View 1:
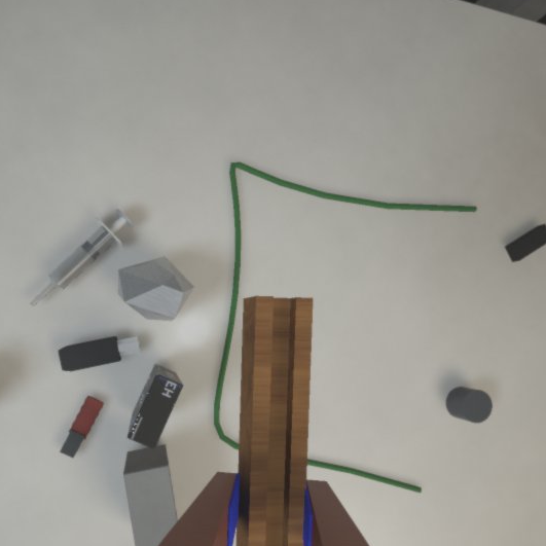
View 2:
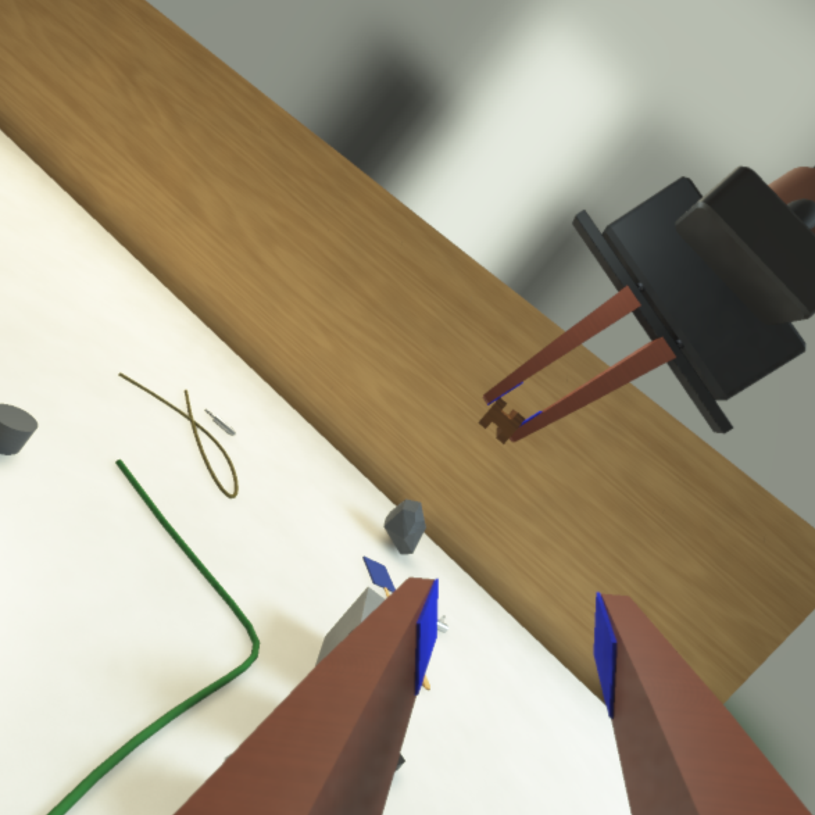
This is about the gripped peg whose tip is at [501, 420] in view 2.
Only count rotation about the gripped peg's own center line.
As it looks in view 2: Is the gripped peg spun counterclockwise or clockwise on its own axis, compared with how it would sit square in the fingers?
Counterclockwise

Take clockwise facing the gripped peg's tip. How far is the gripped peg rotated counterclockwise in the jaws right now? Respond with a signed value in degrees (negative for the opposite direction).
+17
